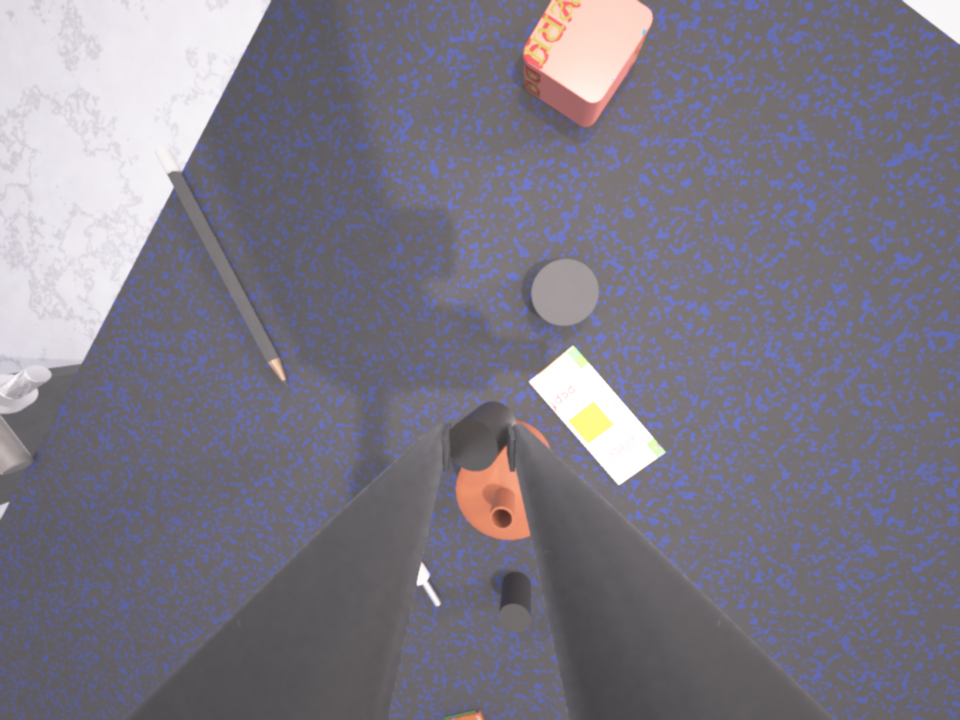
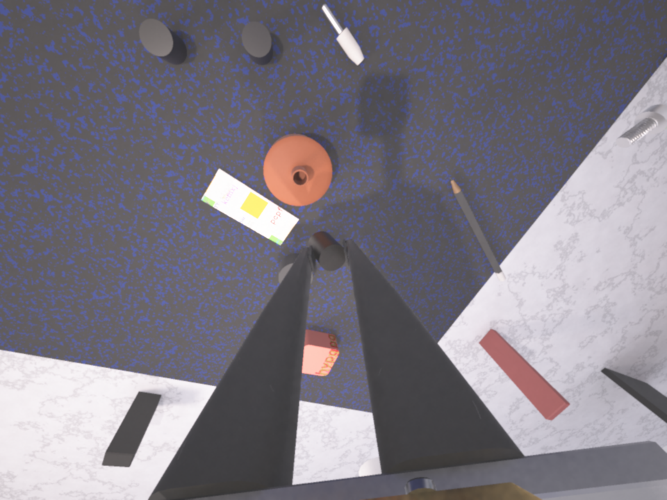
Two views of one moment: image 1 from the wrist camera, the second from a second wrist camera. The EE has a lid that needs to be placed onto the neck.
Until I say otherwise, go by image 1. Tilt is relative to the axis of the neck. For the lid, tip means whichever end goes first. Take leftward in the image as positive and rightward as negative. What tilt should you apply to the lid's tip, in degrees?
11.3°
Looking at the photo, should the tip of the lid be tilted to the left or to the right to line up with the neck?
To the left.
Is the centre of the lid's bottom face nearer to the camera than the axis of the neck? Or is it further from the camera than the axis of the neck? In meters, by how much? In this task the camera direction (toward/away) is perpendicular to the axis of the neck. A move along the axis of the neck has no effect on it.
Nearer, 0.0406 m
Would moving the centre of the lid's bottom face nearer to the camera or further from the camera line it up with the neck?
Further
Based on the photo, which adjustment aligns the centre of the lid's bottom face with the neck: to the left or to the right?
Right
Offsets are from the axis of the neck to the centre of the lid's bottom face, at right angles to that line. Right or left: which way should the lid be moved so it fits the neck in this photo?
right
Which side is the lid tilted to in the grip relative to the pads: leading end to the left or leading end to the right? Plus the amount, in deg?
Right, 19.5°
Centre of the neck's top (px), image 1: (501, 518)
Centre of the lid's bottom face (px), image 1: (494, 423)
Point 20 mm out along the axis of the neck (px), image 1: (497, 551)
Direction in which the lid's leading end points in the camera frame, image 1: [0.33, -0.13, 0.93]
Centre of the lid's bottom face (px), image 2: (320, 243)
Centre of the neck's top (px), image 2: (300, 178)
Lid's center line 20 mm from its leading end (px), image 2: (331, 255)
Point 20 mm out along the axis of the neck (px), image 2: (301, 185)
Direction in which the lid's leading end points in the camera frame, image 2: [-0.35, -0.38, 0.86]
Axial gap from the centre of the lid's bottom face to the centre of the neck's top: 0.0067 m
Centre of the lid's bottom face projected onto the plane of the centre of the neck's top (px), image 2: (319, 239)
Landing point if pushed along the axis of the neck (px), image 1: (496, 417)
